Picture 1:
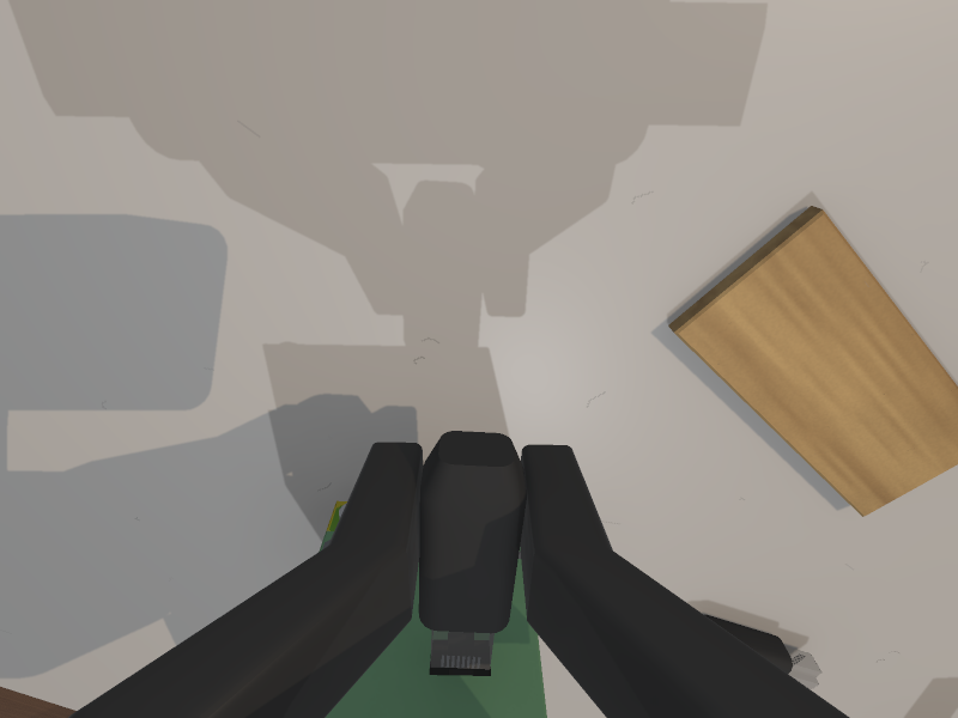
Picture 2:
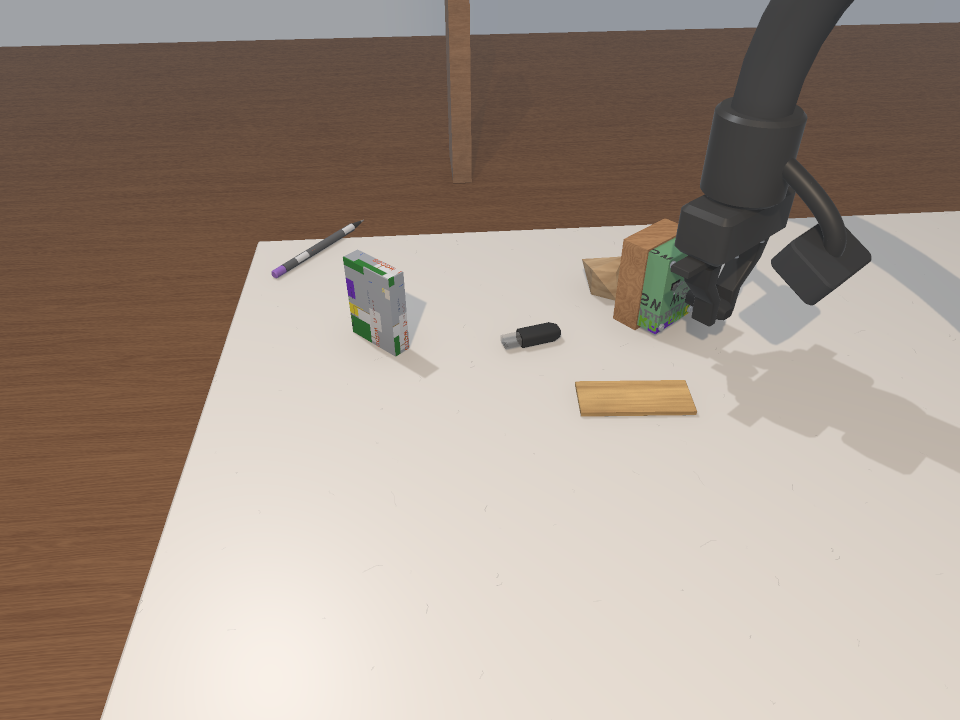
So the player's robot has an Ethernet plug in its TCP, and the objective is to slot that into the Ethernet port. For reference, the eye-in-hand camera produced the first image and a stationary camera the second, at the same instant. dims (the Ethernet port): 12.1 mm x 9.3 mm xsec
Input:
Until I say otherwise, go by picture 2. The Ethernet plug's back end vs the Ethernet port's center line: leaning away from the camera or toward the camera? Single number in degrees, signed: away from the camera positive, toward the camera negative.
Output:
-1.0
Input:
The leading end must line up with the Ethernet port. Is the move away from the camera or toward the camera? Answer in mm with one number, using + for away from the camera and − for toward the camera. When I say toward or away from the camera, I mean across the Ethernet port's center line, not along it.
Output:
0.0
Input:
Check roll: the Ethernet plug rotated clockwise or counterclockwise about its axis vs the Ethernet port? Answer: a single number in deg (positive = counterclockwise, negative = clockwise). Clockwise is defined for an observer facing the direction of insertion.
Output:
0.0
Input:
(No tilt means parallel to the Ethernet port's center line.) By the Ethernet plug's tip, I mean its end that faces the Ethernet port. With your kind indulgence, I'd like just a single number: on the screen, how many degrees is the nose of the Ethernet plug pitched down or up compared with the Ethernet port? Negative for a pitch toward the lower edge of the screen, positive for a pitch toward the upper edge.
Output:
+3.1°
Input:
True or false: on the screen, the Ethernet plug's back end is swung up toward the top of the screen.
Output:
False
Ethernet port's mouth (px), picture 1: (460,657)
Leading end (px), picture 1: (460,652)
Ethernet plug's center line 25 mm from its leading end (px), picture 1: (467,565)
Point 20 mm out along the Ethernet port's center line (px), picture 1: (460,593)
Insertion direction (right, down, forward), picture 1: [-0.01, 0.87, 0.49]
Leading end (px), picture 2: (677,285)
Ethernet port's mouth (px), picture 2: (675,284)
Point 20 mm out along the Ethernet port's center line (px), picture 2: (695,294)
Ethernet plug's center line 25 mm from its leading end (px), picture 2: (701,299)
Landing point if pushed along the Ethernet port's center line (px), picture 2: (675,284)
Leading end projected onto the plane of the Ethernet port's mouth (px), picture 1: (460,656)
